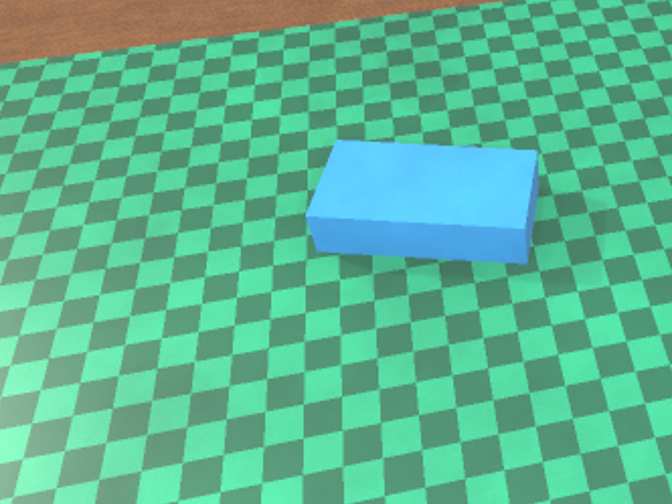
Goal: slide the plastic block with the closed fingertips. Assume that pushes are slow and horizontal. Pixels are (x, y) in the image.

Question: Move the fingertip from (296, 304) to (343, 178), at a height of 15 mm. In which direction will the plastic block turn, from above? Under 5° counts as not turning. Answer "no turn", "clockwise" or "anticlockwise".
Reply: clockwise
